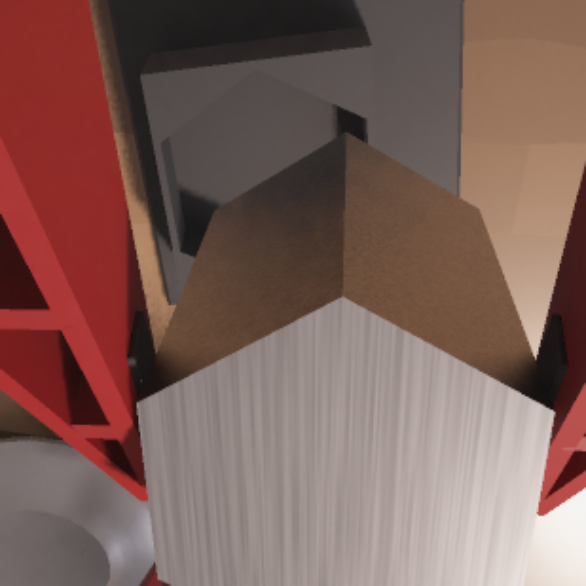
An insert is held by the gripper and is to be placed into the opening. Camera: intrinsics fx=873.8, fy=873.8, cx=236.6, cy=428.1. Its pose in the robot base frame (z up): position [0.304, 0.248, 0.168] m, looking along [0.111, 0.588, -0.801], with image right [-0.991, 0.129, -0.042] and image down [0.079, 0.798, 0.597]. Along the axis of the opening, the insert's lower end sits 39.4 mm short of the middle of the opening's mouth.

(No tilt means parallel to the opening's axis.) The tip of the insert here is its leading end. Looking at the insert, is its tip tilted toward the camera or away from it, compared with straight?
away
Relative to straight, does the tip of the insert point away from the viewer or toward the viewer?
away
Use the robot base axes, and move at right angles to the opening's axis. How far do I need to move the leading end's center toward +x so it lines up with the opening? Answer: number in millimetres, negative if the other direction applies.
11
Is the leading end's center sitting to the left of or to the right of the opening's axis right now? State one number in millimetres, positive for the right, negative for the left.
11
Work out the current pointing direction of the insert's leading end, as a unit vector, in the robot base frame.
[-0.06, 0.08, -1.00]
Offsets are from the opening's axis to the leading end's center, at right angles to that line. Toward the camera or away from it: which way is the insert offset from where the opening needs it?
Toward
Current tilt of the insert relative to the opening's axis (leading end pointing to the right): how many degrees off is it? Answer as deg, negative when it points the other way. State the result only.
4
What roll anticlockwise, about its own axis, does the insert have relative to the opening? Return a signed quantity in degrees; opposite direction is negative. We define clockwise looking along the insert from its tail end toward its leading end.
-5
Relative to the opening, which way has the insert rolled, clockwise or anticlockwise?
Clockwise
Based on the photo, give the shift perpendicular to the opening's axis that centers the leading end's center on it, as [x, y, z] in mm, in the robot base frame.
[11.2, 0.6, 0.0]
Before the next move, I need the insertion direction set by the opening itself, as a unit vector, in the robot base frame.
[0.00, 0.00, -1.00]
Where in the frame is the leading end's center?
(343, 280)
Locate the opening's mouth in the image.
(268, 188)
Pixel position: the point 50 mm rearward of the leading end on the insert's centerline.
(337, 489)
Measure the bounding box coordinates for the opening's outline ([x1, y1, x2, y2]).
[162, 75, 370, 286]
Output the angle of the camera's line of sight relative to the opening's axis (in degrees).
21°
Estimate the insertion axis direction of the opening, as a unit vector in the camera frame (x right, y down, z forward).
[0.04, -0.60, 0.80]
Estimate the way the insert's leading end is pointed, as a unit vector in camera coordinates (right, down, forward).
[0.11, -0.54, 0.84]
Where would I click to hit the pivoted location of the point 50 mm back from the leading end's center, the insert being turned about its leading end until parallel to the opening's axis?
(371, 520)
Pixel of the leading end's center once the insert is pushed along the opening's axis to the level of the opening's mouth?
(330, 178)
